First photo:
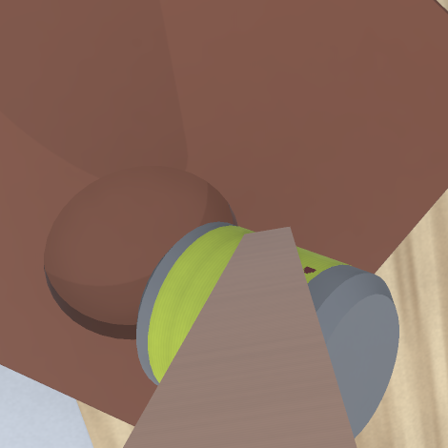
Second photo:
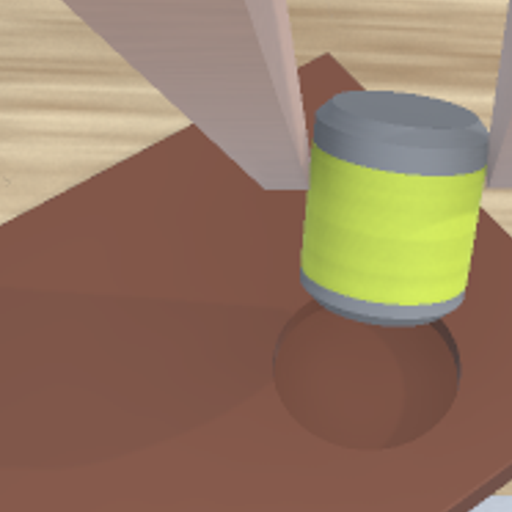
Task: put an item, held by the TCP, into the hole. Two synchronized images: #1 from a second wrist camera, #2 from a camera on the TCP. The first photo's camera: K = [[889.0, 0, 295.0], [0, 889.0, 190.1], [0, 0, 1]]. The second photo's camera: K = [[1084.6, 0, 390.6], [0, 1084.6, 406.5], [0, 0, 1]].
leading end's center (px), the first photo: (190, 301)
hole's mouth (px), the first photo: (145, 256)
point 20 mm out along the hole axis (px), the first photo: (171, 329)
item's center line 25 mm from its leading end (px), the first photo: (340, 366)
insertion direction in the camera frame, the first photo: [-0.31, -0.41, 0.86]
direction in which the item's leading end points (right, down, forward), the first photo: [-0.80, -0.24, 0.55]
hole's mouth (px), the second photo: (367, 364)
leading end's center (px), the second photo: (380, 297)
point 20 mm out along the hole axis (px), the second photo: (373, 292)
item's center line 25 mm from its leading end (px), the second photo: (403, 125)
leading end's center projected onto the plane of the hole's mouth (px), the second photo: (375, 344)
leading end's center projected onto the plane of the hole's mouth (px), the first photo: (171, 256)
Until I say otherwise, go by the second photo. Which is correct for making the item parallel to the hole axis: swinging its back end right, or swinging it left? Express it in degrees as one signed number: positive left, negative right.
2
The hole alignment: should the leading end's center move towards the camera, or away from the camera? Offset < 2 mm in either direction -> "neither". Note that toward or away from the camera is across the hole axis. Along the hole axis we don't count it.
towards
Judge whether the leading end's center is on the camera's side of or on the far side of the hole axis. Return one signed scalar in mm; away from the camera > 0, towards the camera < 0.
3.8
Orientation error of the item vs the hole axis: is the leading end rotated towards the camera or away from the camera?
towards
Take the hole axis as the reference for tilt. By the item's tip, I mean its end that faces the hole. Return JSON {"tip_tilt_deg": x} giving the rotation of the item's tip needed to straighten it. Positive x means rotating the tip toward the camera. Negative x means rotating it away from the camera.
{"tip_tilt_deg": -35}
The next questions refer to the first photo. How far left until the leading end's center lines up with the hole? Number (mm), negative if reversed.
3.6
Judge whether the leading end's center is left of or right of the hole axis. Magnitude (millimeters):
right, 3.6 mm
